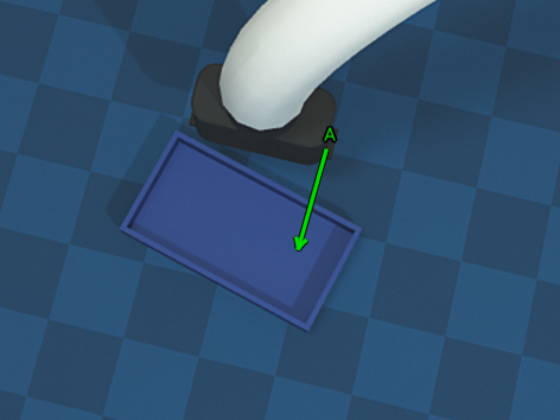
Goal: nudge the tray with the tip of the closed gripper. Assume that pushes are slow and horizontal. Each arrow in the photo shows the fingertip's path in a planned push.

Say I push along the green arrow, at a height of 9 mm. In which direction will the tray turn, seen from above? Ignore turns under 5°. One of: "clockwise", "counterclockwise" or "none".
clockwise
